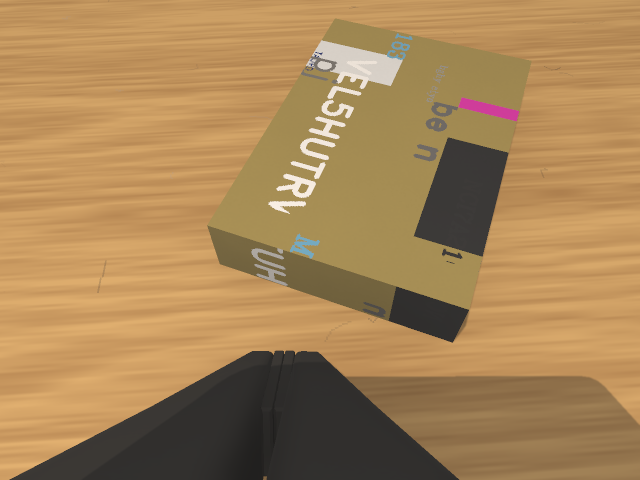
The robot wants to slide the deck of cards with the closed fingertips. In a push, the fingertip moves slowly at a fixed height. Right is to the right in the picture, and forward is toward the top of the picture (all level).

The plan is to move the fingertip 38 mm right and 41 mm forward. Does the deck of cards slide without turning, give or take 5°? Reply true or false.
false

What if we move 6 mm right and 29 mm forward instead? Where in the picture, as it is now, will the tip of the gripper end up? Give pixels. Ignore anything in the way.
[312, 269]

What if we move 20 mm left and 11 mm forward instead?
[205, 336]

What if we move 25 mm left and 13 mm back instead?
[172, 434]
